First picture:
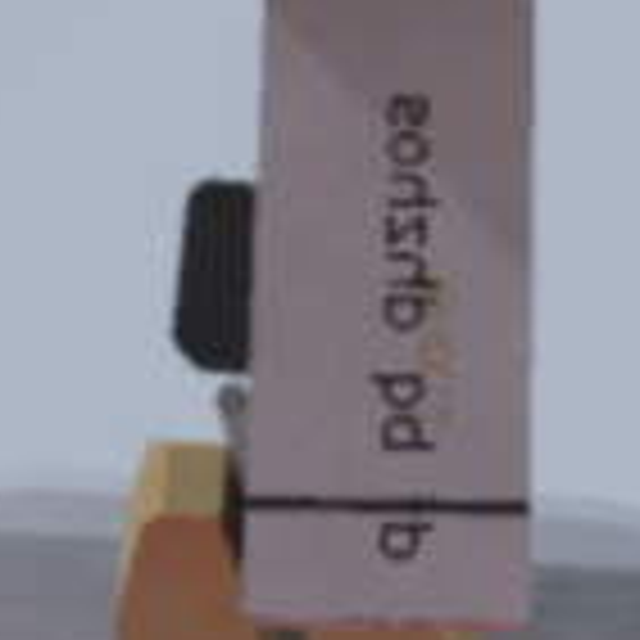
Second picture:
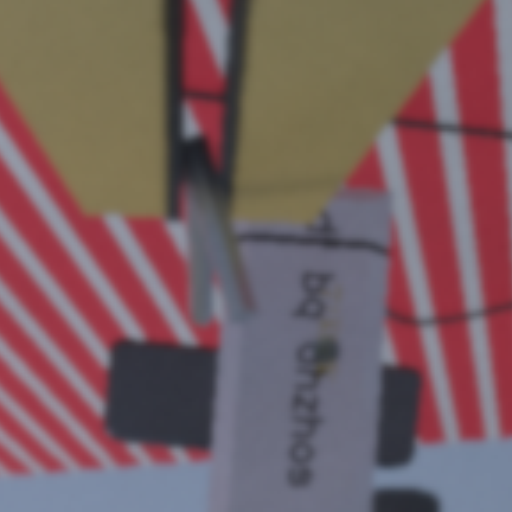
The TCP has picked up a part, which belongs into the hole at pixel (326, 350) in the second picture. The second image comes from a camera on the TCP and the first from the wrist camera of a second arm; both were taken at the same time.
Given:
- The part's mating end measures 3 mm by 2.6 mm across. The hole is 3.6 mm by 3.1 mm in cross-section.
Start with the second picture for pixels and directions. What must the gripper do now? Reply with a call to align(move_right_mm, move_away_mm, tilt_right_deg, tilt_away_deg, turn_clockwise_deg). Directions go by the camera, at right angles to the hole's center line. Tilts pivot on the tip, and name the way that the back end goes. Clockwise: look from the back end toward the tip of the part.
align(15.4, -1.7, 1, -2, 20)
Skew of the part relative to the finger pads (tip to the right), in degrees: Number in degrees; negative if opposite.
1
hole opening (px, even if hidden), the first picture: (428, 363)
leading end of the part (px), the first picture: (232, 398)
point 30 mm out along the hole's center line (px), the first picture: (420, 423)
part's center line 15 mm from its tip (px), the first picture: (242, 434)
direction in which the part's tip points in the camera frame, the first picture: [0.02, -0.21, -0.98]
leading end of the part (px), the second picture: (201, 315)
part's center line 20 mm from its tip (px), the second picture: (200, 255)
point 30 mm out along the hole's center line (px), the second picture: (351, 272)
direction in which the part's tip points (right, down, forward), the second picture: [0.02, 0.11, 0.99]
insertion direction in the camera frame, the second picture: [0.00, 0.07, 1.00]
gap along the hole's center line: 0 mm
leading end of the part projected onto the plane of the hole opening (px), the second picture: (201, 315)
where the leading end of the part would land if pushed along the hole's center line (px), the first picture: (232, 397)
